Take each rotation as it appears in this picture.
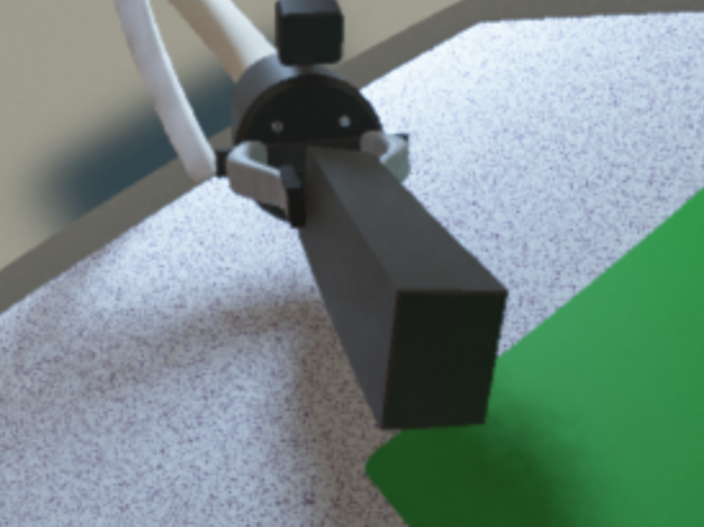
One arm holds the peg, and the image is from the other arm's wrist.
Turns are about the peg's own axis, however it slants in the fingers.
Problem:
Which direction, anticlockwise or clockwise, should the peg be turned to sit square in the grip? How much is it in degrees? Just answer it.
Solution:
anticlockwise, 11 degrees
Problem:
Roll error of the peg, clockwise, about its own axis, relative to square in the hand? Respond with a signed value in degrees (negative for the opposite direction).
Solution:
11
